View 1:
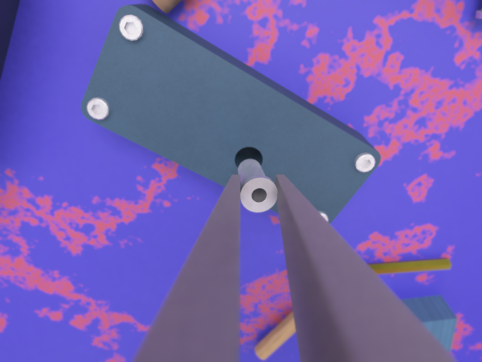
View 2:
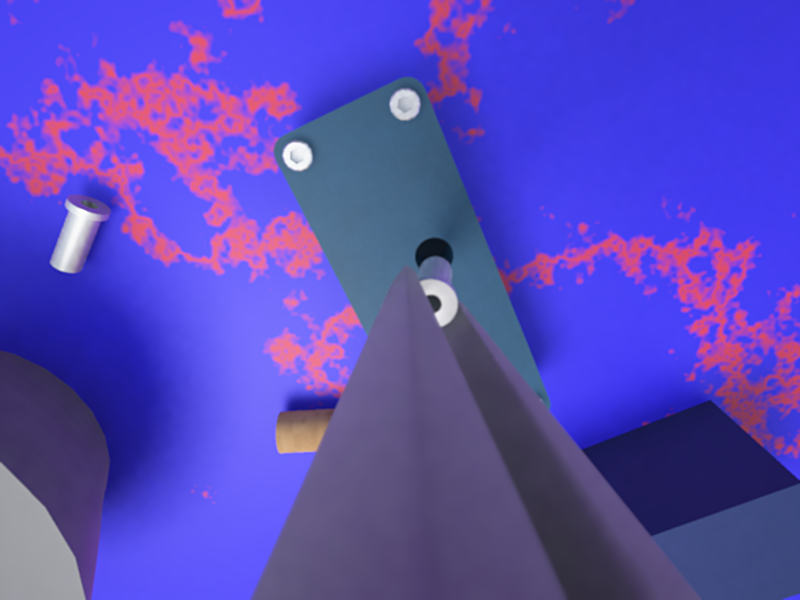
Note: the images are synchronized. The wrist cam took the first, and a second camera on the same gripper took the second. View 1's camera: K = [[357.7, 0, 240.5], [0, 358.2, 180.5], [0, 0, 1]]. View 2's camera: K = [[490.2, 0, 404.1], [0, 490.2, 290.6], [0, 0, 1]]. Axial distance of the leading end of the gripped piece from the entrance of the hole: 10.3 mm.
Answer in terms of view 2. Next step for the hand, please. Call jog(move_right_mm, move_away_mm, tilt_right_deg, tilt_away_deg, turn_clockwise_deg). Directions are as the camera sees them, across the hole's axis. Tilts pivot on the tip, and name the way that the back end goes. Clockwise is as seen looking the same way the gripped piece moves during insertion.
jog(0.6, -0.8, 7, 0, 0)
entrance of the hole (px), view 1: (248, 159)
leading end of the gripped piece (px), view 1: (249, 170)
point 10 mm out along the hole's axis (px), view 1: (250, 172)
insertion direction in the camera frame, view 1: [-0.03, -0.46, 0.89]
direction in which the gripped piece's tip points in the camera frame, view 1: [-0.11, -0.37, 0.92]
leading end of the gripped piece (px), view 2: (435, 272)
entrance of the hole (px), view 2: (434, 256)
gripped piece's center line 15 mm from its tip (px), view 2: (432, 295)
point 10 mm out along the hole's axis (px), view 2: (437, 267)
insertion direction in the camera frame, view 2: [-0.01, -0.33, 0.94]
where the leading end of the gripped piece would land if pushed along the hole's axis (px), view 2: (432, 260)
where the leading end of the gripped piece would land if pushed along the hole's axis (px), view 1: (248, 157)
